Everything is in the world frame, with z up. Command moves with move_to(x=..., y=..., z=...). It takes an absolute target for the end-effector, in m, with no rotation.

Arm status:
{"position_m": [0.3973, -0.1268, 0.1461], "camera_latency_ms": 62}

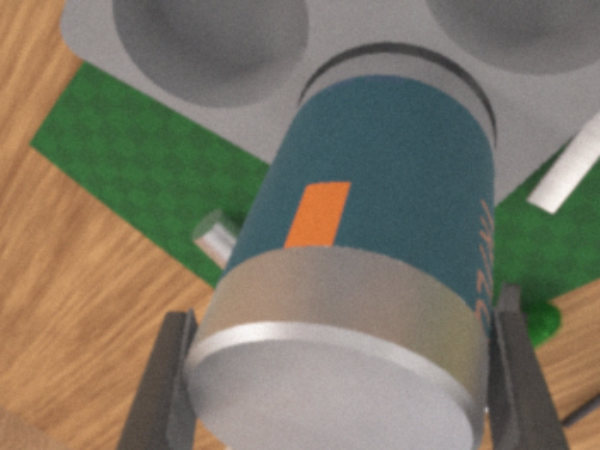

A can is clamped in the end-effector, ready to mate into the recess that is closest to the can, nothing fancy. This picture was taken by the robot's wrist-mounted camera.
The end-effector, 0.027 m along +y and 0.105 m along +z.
move_to(x=0.3973, y=-0.0998, z=0.2511)
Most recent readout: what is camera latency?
62 ms
